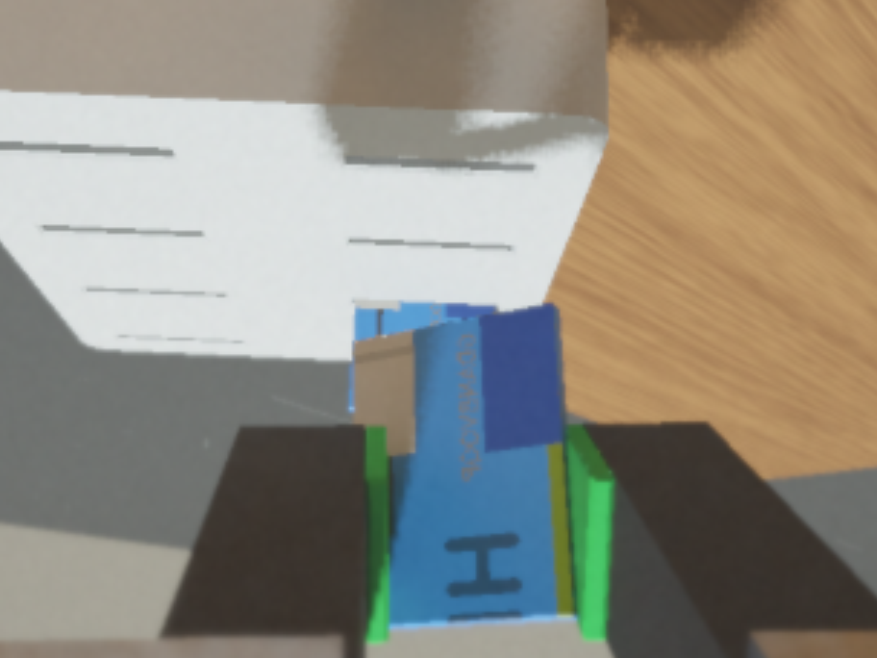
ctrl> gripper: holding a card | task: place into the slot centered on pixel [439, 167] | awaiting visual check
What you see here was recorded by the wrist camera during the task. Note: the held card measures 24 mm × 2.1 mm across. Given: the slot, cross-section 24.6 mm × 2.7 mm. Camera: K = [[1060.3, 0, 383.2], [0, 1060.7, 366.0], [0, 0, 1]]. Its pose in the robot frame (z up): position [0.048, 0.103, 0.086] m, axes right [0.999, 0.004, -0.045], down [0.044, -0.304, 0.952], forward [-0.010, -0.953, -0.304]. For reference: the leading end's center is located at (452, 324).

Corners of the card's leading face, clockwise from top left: (353, 340), (552, 300), (559, 307), (362, 345)
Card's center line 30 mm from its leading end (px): (461, 603)
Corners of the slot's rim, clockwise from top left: (343, 157), (536, 166), (533, 176), (344, 168)
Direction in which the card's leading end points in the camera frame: [-0.01, -0.95, 0.31]
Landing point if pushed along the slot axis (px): (458, 115)
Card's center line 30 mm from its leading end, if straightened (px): (444, 603)
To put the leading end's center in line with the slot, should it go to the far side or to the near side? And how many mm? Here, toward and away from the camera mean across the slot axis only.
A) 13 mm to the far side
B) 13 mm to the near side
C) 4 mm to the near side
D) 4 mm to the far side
A
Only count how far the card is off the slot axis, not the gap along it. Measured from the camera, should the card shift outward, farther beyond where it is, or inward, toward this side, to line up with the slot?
Outward
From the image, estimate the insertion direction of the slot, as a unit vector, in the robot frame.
[0.00, 0.00, -1.00]
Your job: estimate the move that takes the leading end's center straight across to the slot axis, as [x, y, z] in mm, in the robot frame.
[-1.5, -12.7, 0.0]
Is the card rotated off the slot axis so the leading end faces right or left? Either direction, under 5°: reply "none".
none
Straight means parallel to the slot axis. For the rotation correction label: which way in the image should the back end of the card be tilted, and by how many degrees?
Left, 3°
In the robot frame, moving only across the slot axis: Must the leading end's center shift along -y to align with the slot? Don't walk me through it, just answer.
Yes
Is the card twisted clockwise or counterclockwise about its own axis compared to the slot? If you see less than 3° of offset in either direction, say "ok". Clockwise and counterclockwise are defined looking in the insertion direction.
Counterclockwise
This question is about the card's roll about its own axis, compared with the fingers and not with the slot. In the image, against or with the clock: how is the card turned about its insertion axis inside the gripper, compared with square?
against the clock
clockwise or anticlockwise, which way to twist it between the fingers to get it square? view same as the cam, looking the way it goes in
clockwise
